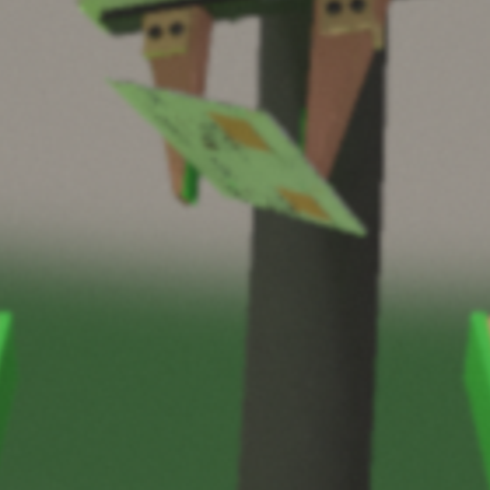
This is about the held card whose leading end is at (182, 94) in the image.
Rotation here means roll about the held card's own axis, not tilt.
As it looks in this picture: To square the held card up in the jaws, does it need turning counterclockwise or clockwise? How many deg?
counterclockwise, 18.7°
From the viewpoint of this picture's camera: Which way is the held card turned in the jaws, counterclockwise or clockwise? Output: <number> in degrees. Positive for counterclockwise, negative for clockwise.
-18.7
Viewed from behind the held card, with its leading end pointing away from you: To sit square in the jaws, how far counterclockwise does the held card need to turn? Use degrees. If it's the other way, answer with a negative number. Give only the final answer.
-18.7
